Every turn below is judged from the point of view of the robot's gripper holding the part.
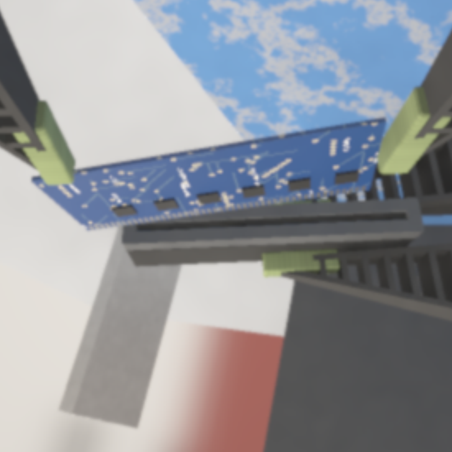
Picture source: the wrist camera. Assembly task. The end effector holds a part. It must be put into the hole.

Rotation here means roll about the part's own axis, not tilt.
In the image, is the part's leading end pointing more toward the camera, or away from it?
Away
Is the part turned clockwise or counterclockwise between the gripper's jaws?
Counterclockwise
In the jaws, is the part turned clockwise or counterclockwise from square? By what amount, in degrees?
Counterclockwise, 2°
